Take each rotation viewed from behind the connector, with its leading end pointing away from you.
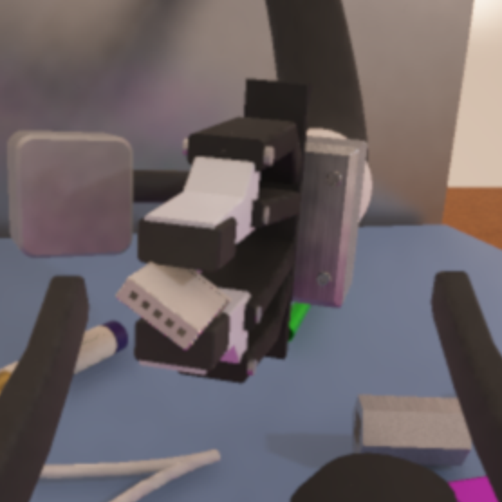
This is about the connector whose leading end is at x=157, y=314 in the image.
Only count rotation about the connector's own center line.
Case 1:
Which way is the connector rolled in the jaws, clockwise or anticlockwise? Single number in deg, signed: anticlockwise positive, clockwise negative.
32
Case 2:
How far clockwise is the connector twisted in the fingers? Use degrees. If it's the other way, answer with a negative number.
-32
